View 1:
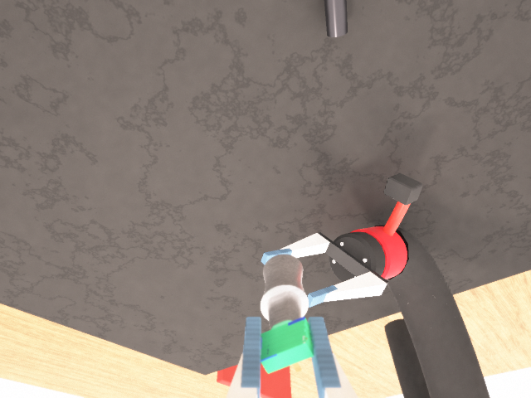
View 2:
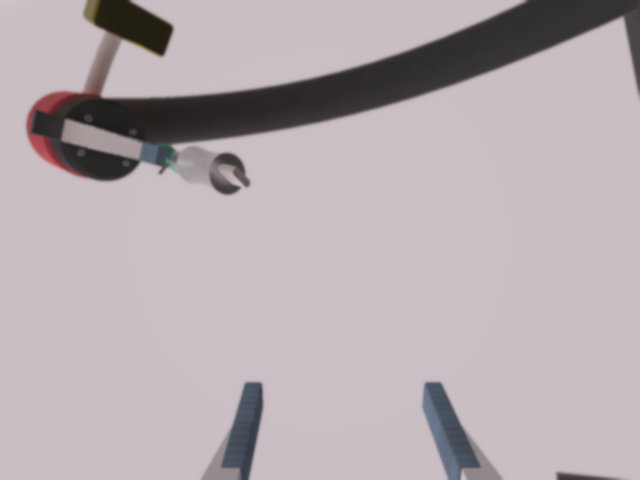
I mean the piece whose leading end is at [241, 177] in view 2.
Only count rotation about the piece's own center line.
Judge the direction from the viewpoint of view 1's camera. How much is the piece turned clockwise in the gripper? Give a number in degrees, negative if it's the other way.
-27
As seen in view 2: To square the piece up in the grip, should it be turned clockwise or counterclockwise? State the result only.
Counterclockwise
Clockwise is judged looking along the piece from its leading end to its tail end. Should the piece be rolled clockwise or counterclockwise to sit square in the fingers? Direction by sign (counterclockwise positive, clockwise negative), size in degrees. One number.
27
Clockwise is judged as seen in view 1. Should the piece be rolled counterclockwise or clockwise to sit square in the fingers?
Clockwise
